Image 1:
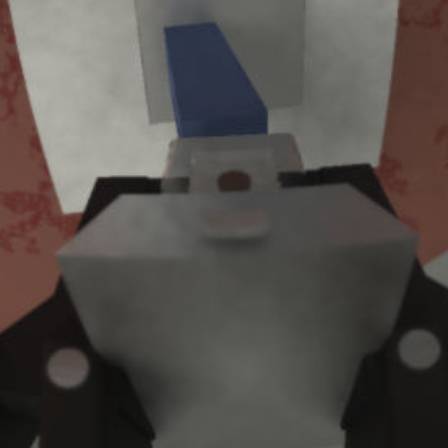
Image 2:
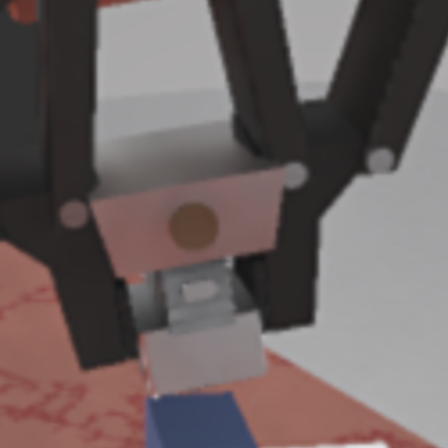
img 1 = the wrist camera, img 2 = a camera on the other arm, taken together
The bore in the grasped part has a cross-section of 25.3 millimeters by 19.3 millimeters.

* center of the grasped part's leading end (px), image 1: (235, 200)
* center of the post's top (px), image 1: (227, 165)
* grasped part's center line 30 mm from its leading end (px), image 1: (242, 332)
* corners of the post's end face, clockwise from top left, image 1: (181, 122), (268, 111), (267, 201), (191, 213)
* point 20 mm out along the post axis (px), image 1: (249, 229)
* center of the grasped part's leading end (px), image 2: (196, 359)
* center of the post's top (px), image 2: (199, 420)
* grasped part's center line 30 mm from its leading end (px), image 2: (173, 205)
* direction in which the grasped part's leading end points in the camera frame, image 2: [0.08, 0.88, 0.47]
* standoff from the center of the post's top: 12.6 mm
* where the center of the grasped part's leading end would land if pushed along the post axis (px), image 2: (193, 418)
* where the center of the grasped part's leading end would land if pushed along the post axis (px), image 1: (222, 162)
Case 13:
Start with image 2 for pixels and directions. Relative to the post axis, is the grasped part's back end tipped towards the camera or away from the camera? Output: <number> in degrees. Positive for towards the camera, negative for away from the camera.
-1
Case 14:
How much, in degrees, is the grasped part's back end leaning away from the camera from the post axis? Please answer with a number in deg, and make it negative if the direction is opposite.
1
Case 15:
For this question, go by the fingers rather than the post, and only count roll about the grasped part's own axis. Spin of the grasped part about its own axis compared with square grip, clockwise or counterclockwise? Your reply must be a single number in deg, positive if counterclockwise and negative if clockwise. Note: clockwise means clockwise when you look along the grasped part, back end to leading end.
0
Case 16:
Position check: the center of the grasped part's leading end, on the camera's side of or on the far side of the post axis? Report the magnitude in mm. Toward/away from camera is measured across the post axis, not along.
far side, 0.7 mm
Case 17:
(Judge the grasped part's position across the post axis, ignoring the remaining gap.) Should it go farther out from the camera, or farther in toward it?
Farther in toward the camera, 0.7 mm.
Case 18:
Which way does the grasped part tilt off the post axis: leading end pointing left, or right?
right
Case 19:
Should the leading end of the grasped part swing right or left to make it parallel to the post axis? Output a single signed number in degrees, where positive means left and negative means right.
10
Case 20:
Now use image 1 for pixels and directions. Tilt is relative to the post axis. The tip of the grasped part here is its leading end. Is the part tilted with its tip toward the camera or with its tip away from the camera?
It's tilted 5° with its tip away from the camera.
